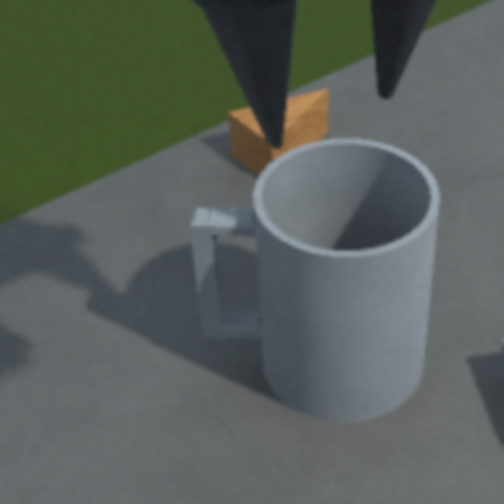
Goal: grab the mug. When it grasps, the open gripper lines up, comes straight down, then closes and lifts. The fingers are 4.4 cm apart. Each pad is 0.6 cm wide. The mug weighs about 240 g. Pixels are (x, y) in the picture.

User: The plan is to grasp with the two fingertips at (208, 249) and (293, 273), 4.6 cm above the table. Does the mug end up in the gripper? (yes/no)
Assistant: yes
